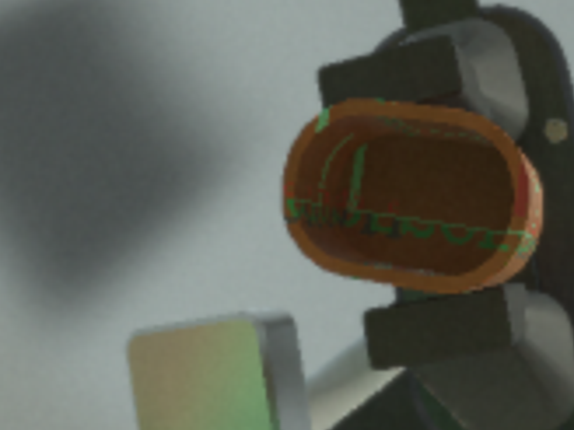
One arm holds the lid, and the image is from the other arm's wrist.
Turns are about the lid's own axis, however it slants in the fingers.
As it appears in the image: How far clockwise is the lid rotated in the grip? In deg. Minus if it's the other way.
20
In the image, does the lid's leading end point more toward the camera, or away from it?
toward
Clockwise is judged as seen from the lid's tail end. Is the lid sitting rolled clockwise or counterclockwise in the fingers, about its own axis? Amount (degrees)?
counterclockwise, 20 deg
